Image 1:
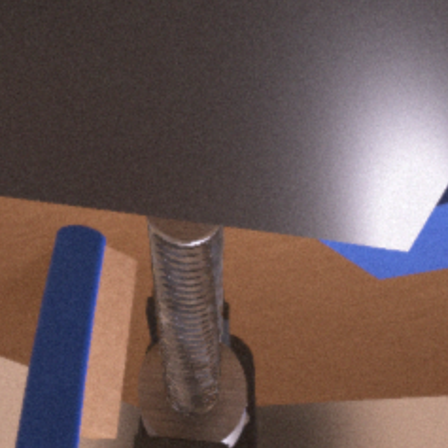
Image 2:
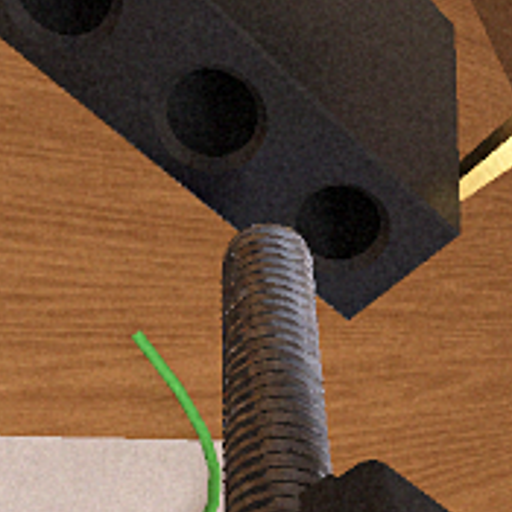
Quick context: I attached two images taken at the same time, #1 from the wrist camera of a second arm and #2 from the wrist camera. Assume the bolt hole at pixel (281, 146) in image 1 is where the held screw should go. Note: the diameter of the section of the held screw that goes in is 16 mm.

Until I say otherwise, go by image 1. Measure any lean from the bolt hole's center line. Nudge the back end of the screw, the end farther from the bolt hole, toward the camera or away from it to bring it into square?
Away from it

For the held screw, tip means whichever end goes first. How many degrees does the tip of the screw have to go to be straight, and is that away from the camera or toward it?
6°, toward the camera

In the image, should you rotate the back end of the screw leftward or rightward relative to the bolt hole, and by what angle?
Leftward, 3°

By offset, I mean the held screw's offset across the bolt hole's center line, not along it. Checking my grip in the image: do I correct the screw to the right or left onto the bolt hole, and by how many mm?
Right, 15.9 mm
